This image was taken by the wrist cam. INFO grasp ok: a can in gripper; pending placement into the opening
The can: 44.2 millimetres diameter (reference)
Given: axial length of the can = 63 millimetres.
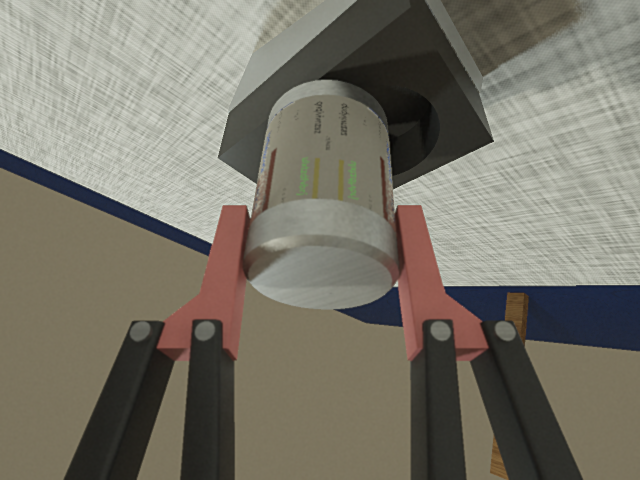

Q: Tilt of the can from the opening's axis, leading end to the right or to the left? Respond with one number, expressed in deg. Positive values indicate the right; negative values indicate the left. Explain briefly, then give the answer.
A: Leading end at (327, 129)
50 mm back along its center line: (321, 243)
If it were straight, that would be at (324, 243)
The difference has a component of 2.2 px to the left
At about 3.3 px/mm, that's 2.2 / 3.3 = 0.7 mm
Its tail end leans asin(0.7 / 50) = 1° that way, so its leading end points to the right
Final answer: 1
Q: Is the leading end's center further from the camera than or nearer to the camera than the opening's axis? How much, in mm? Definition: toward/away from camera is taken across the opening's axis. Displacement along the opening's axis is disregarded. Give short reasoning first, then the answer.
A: Leading end at (327, 129), opening at (377, 138)
Gap along the axis ≈ 1.4 mm
Pushed straight in, it lands at (327, 127)
Its miss has a component of 13.3 px nearer to the camera
Scale that way ≈ 2.04 px/mm
Offset = 13.3 / 2.04 = 6.5 mm
Final answer: Nearer, 6.5 mm
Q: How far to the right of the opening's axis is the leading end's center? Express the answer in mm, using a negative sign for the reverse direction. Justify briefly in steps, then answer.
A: Leading end at (327, 129), opening at (377, 138)
Gap along the axis ≈ 1.4 mm
Pushed straight in, it lands at (327, 127)
Its miss has a component of 49.6 px to the left
Scale that way ≈ 2.64 px/mm
Offset = 49.6 / 2.64 = 18.8 mm
Final answer: -18.8
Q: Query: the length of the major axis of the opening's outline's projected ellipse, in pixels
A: 123 px
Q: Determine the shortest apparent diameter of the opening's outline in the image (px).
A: 92 px
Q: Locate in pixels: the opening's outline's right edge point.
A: (438, 135)
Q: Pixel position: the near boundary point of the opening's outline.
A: (380, 85)
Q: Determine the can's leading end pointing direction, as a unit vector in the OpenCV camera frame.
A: [0.05, -0.85, 0.53]
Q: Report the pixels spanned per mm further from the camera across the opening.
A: 2.0
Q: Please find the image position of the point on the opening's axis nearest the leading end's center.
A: (377, 140)
